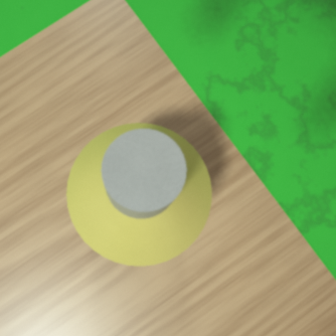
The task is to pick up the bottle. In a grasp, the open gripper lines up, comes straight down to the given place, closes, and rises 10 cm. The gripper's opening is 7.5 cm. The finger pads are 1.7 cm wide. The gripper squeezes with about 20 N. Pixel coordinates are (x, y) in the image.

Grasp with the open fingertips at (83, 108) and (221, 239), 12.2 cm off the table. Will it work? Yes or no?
Yes
